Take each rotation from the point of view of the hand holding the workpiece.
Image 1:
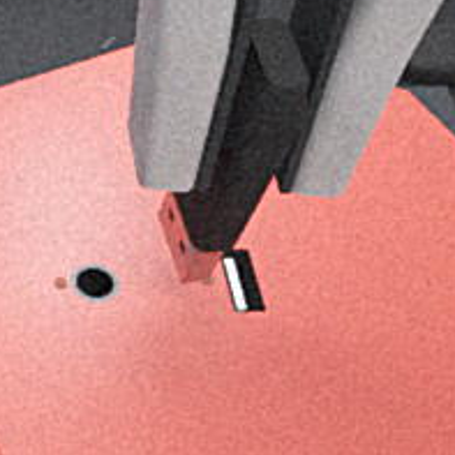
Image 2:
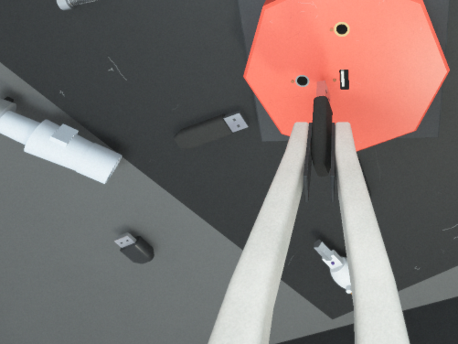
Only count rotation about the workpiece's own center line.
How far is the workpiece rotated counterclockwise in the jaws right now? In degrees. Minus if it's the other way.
13
